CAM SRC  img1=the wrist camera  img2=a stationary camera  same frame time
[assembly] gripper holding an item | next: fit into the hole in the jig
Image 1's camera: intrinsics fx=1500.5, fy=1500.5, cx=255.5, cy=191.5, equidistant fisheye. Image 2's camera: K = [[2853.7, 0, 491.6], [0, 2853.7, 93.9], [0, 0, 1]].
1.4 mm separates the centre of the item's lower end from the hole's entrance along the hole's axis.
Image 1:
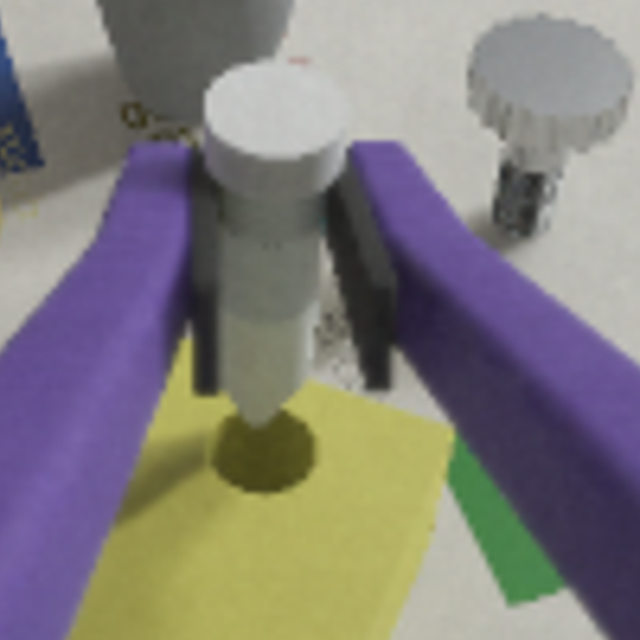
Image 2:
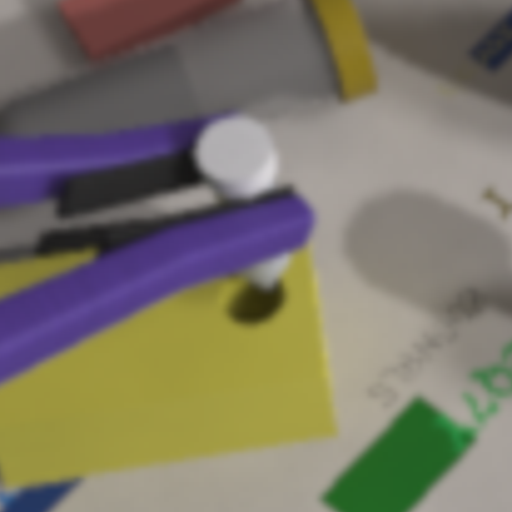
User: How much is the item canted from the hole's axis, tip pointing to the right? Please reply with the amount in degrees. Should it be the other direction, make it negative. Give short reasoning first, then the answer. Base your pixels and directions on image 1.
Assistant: Tip at (257, 416)
30 mm back along its center line: (268, 235)
If it were straight, that would be at (266, 232)
The difference has a component of 2.5 px to the right
At about 10.01 px/mm, that's 2.5 / 10.01 = 0.2 mm
Its top leans asin(0.2 / 30) = 0° that way
So: 0

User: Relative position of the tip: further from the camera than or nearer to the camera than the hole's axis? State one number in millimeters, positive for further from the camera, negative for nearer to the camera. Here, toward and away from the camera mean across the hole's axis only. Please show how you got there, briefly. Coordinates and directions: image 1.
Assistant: Image 1: tip at (257, 416), hole at (263, 449)
Image 2: tip at (266, 280), hole at (252, 296)
Let g be the gap along the axis, d the offset away from image 1's camera, and s the offset to the right in image 1
s ≈ -0.9 mm
In image 1 it looks 3.7 mm out along the axis: 0.6 g + 0.8 d = 3.7
In image 2 it looks 3.2 mm across the axis (right is positive): 0.96 d + 0.26 s = 3.2
Solving: g = 1.4 mm, d = 3.6 mm
So: 3.6

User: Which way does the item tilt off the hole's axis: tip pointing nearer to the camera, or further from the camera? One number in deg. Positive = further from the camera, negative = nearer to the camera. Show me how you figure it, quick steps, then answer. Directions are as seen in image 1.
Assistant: Tip at (257, 416)
30 mm back along its center line: (268, 235)
If it were straight, that would be at (266, 232)
The difference has a component of 2.9 px nearer to the camera
At about 7.11 px/mm, that's 2.9 / 7.11 = 0.4 mm
Its top leans asin(0.4 / 30) = 1° that way, so its tip points further from the camera
So: 1

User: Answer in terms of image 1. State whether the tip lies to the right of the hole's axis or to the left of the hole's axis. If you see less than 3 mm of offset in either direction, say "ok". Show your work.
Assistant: Tip at (257, 416), hole at (263, 449)
Gap along the axis ≈ 1.4 mm
Pushed straight in, it lands at (256, 424)
Its miss has a component of 7.6 px to the left
Scale that way ≈ 8.73 px/mm
Offset = 7.6 / 8.73 = 0.9 mm
So: ok
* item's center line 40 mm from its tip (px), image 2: (240, 170)
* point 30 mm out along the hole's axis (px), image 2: (233, 213)
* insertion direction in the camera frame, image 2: [0.04, 0.56, 0.83]
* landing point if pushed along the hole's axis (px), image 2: (267, 284)

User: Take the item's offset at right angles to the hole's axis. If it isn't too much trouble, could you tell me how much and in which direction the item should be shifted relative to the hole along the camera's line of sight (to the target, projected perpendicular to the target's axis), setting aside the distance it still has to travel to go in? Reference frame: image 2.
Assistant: 1.8 mm toward the camera

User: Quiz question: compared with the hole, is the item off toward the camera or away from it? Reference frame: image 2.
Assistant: Away from it
